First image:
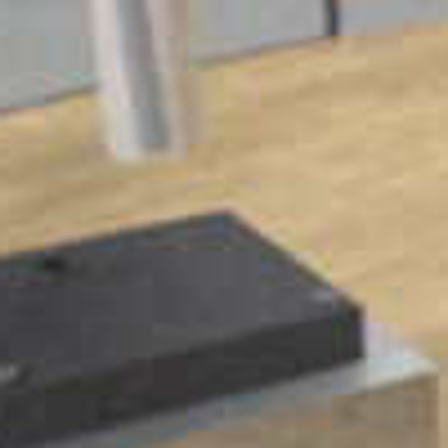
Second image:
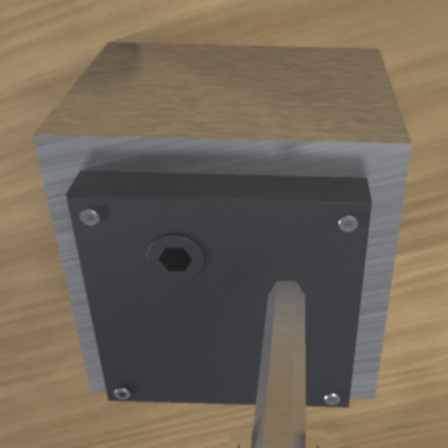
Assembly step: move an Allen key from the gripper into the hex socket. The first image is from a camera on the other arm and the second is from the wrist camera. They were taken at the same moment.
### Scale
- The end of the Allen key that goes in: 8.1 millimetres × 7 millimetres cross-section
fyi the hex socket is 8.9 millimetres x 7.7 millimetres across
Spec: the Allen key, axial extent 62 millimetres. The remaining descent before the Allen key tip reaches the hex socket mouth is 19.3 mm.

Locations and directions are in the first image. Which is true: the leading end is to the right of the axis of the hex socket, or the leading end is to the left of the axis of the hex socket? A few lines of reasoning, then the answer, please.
Leading end at [156, 151], hex socket at [54, 263]
Gap along the axis ≈ 19.3 mm
Pushed straight in, it lands at [165, 230]
Its miss has a component of 114.3 px to the right
Scale that way ≈ 4.29 px/mm
Offset = 114.3 / 4.29 = 26.6 mm
So: Right
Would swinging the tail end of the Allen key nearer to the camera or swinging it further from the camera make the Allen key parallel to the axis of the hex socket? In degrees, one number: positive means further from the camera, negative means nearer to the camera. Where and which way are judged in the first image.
-14
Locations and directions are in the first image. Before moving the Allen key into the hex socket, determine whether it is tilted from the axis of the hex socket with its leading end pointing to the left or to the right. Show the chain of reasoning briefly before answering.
Leading end at [156, 151]
30 mm back along its center line: [134, 26]
If it were straight, that would be at [144, 24]
The difference has a component of 8.8 px to the left
At about 4.37 px/mm, that's 8.8 / 4.37 = 2.0 mm
Its tail end leans asin(2.0 / 30) = 4° that way, so its leading end points to the right
So: Right
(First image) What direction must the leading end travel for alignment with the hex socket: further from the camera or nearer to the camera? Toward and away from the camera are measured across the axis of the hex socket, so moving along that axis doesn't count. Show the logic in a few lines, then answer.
The first image: leading end at [156, 151], hex socket at [54, 263]
The second image: leading end at [286, 294], hex socket at [175, 259]
Let g be the gap along the axis, d the offset away from the first image's camera, and s the offset to the right in the first image
s ≈ 26.6 mm
In the first image it looks 21.8 mm out along the axis: 0.95 g + 0.32 d - 0.02 s = 21.8
In the second image it looks 1.6 mm out along the axis: 0.65 g - 0.76 d - 0.06 s = 1.6
Solving: g = 19.3 mm, d = 12.3 mm
So: Nearer
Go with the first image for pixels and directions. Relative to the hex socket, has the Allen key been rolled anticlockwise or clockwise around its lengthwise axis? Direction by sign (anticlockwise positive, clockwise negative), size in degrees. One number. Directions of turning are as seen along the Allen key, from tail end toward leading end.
2
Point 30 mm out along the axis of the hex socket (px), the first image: [35, 134]
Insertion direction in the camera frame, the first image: [0.03, 0.90, 0.44]
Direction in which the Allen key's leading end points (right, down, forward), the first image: [0.16, 0.96, 0.23]
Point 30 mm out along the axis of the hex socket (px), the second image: [151, 348]
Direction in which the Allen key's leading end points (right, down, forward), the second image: [0.03, -0.29, 0.96]
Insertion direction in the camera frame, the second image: [0.02, -0.53, 0.85]
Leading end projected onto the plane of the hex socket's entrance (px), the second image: [287, 241]
